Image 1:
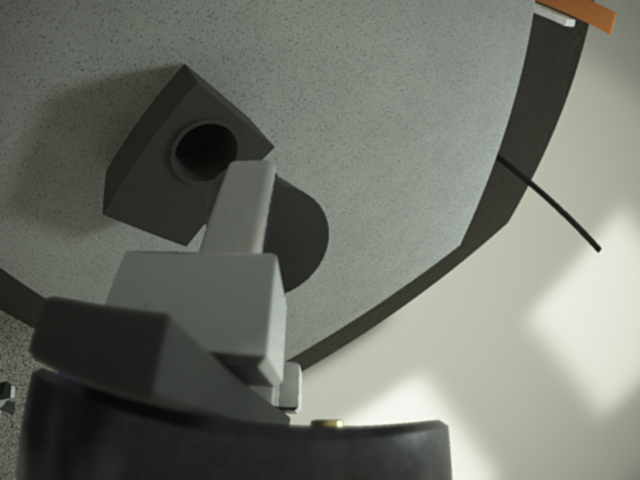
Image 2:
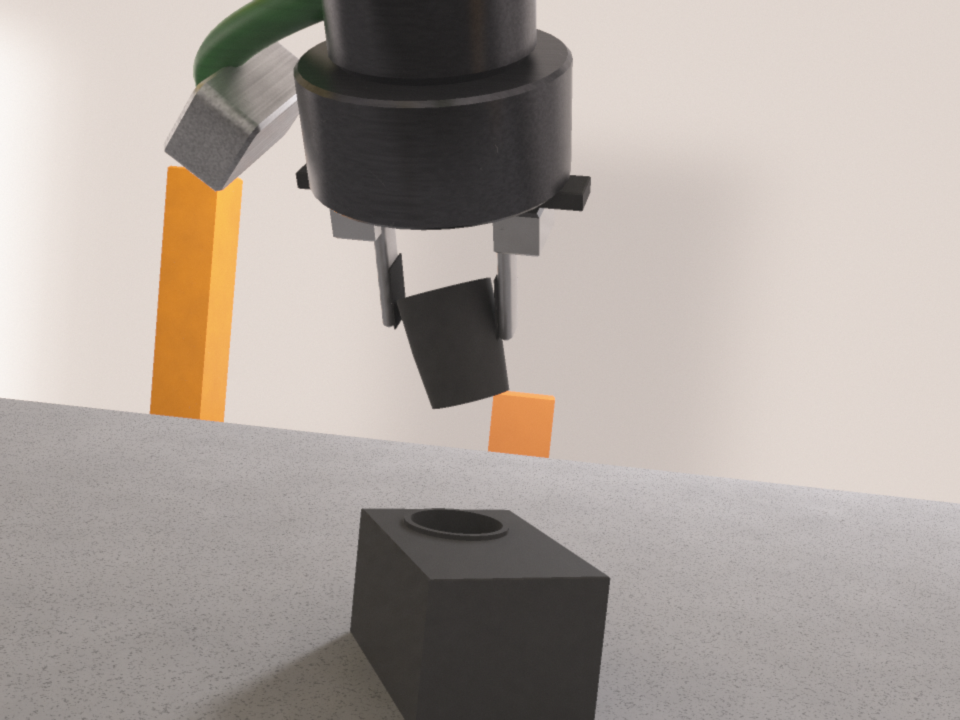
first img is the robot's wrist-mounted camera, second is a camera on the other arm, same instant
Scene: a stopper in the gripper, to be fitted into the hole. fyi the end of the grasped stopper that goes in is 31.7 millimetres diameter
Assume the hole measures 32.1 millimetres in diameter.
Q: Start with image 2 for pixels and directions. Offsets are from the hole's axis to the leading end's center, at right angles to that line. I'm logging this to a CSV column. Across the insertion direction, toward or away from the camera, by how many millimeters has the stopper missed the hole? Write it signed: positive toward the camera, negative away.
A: -4.5

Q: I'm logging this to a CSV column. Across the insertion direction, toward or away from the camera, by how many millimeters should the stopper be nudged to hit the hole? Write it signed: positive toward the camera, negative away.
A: 4.5

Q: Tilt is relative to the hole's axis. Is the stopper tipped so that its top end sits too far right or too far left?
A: left

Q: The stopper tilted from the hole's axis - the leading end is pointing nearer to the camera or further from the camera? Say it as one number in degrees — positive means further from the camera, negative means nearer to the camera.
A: -2

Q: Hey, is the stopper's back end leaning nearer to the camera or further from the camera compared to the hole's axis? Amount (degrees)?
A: 2 degrees further
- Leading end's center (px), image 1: [242, 199]
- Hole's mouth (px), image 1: [206, 153]
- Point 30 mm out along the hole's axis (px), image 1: [222, 187]
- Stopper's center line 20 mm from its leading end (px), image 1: [254, 219]
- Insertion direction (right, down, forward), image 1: [-0.50, -0.67, 0.54]
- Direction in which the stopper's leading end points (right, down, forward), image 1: [-0.44, -0.44, 0.78]
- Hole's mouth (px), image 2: [456, 521]
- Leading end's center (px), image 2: [470, 399]
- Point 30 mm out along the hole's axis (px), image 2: [465, 435]
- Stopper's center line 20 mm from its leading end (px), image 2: [456, 342]
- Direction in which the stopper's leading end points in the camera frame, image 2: [0.24, 0.97, 0.04]
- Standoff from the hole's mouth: 42.2 mm
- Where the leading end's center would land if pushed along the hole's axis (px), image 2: [458, 518]
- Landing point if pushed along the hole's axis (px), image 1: [215, 150]

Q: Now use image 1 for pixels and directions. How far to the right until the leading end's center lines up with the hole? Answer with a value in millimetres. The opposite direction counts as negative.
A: -4.5

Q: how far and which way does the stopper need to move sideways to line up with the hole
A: 4.5 mm left
